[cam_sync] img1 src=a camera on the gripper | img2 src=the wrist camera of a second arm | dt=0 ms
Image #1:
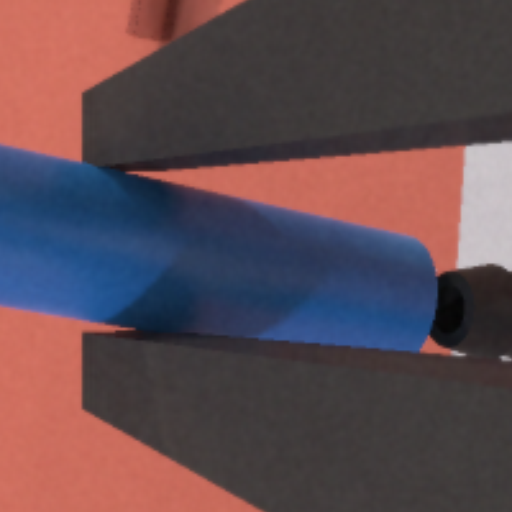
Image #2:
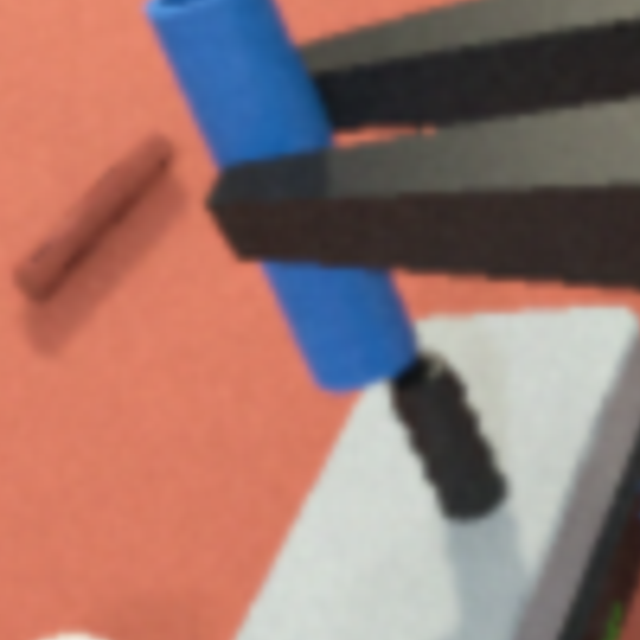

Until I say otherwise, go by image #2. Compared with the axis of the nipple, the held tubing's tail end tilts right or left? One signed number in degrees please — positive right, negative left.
2
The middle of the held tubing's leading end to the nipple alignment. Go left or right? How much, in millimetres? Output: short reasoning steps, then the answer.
Leading end at x=366, y=360, nipple at x=415, y=369
Gap along the axis ≈ 1.7 mm
Pushed straight on, it lands at x=372, y=371
Its miss has a component of 39.6 px left
Scale that way ≈ 8.52 px/mm
Offset = 39.6 / 8.52 = 4.6 mm
Answer: right, 4.6 mm
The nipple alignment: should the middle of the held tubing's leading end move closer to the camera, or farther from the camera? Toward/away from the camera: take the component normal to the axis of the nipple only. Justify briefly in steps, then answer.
Image #2: leading end at x=366, y=360, nipple at x=415, y=369
Image #1: leading end at x=395, y=304, nipple at x=448, y=309
Let g be the gap along the axis, d the offset away from image #2's camera, and s the offset to the right in image #2
s ≈ -4.7 mm
In image #2 it looks 3.4 mm out along the axis: 0.83 g + 0.56 d + 0.01 s = 3.4
In image #1 it looks -0.1 mm across the axis (down is positive): -0.81 d - 0.59 s = -0.1
Solving: g = 1.8 mm, d = 3.5 mm
Answer: closer
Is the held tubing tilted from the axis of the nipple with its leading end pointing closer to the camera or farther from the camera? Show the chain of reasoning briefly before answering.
If it were straight, the held tubing would be seen about 57° from end-on
It's seen about 62° from end-on
Its tail end leans 62 - 57 = 5° farther from the camera, so its leading end points closer to the camera
Answer: closer
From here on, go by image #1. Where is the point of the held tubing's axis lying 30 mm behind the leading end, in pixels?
x=121, y=249
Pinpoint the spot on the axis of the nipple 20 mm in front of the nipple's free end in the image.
x=269, y=296
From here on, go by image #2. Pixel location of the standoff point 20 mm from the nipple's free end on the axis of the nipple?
x=352, y=235
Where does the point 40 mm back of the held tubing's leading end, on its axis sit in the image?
x=236, y=65
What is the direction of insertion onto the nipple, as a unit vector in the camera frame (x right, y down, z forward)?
[0.34, 0.67, 0.66]
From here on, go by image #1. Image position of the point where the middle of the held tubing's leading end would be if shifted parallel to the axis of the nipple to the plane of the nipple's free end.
x=409, y=305
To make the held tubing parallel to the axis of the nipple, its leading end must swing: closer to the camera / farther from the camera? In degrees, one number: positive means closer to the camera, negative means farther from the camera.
-2
